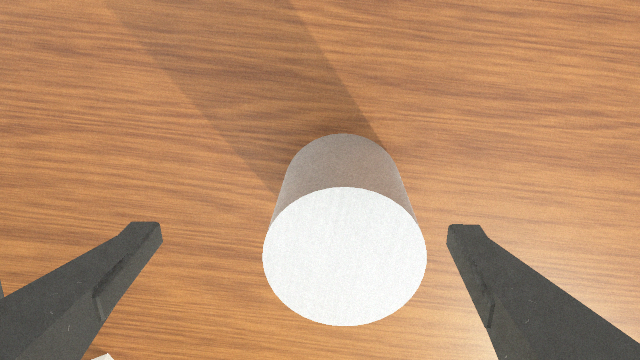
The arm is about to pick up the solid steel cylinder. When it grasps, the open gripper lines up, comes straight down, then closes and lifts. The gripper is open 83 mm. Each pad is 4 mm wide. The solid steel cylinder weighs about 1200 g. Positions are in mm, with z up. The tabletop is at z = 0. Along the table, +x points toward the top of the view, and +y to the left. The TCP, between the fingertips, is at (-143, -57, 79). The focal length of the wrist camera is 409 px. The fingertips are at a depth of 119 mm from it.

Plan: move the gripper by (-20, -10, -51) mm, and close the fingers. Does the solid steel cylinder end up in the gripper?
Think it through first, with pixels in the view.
Open fingertips: (238, 214) and (434, 215)
Their height above the table: 28 mm
Way in: clear.
The fingers overlap it by 34 mm from their tips.
Width at the pads: 56 mm
Once gripped, the pads press on it head-on.
Weight: about 1200 g
Center of mass: (342, 219), 2 mm horizontally from the middle of where it's gripped
The pads can hold that.
Answer: Yes

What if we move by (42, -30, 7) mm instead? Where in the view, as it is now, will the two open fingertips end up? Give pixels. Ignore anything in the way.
(249, 96) and (607, 94)

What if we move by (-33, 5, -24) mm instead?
(188, 275) and (407, 278)

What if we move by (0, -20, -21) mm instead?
(243, 202) and (491, 204)

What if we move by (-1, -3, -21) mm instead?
(196, 205) and (440, 206)

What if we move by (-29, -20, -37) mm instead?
(256, 248) and (465, 251)

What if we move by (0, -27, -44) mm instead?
(274, 177) and (490, 178)

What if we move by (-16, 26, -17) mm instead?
(113, 247) and (350, 250)
